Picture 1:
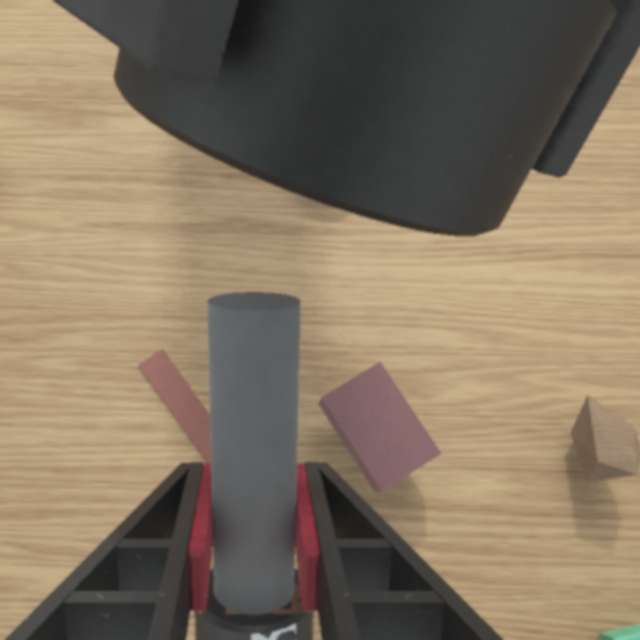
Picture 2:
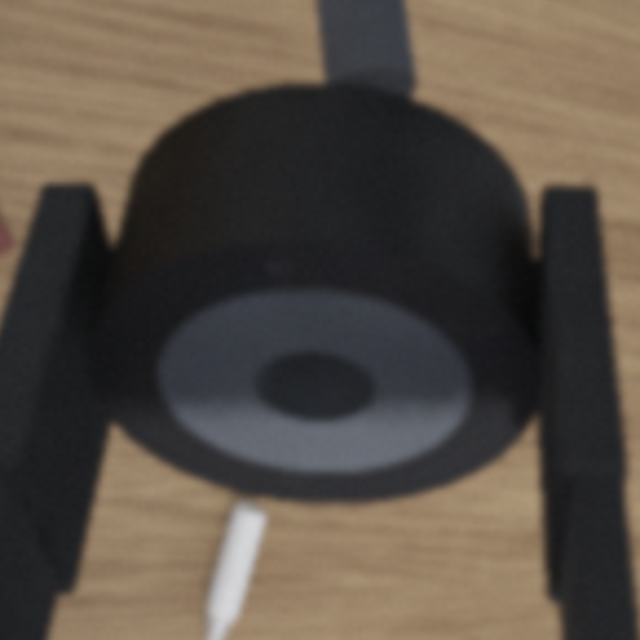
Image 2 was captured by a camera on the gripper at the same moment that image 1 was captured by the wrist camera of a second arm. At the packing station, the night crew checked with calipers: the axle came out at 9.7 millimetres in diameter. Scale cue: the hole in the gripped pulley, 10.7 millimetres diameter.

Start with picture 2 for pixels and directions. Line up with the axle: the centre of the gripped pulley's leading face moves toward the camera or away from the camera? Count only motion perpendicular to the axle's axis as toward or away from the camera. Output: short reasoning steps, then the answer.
Picture 2: leading end at [329, 225], axle at [371, 90]
Picture 1: leading end at [310, 150], axle at [254, 300]
Let g be the gap along the axis, d the offset away from picture 2's camera, and s the offset to the right in picture 2
s ≈ -5.8 mm
In picture 2 it looks 12.4 mm out along the axis: 0.9 g + 0.44 d + 0.01 s = 12.4
In picture 1 it looks 5.6 mm across the axis (right is positive): -0.57 d - 0.82 s = 5.6
Solving: g = 14.6 mm, d = -1.5 mm
Answer: away
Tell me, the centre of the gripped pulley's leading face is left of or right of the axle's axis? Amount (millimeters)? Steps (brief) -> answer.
Leading end at [329, 225], axle at [371, 90]
Gap along the axis ≈ 14.6 mm
Pushed straight on, it lands at [315, 90]
Its miss has a component of 56.1 px left
Scale that way ≈ 9.69 px/mm
Offset = 56.1 / 9.69 = 5.8 mm
Answer: 5.8 mm left
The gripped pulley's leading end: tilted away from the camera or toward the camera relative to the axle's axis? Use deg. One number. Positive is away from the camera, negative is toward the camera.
+21
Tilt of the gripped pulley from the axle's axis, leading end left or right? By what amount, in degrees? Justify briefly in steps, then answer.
Leading end at [329, 225]
10 mm back along its center line: [322, 308]
If it were straight, that would be at [340, 325]
The difference has a component of 15.3 px left
At about 10.76 px/mm, that's 15.3 / 10.76 = 1.4 mm
Its tail end leans asin(1.4 / 10) = 8° that way, so its leading end points right
Answer: 8 deg right
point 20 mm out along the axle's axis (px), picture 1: [254, 88]
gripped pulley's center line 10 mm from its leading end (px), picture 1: [350, 42]
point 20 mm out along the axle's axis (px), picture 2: [395, 275]
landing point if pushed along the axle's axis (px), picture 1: [306, 296]
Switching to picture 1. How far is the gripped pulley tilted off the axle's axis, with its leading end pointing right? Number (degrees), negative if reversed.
-19
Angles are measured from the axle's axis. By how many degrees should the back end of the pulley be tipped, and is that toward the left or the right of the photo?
19°, toward the left.
